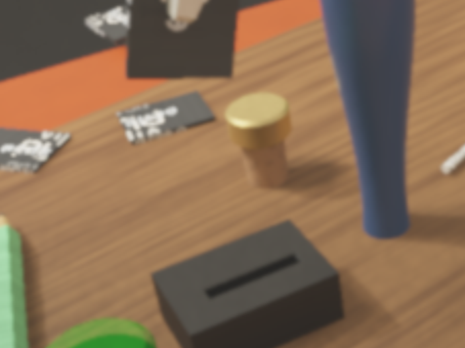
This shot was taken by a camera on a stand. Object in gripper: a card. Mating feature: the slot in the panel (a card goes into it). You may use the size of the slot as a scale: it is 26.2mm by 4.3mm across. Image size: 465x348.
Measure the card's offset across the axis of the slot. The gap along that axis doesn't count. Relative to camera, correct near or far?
Far
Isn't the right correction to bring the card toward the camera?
No
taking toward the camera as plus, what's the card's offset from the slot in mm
+1.9 mm
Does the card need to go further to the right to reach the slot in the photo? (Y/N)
Y
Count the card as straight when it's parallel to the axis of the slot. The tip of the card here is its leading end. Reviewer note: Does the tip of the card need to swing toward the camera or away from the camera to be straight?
The tip needs to swing 5° away from the camera.
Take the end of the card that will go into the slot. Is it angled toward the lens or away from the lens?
Toward the lens
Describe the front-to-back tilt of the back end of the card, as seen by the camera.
Leaning away from the camera
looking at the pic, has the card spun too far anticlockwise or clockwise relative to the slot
clockwise
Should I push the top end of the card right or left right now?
Left
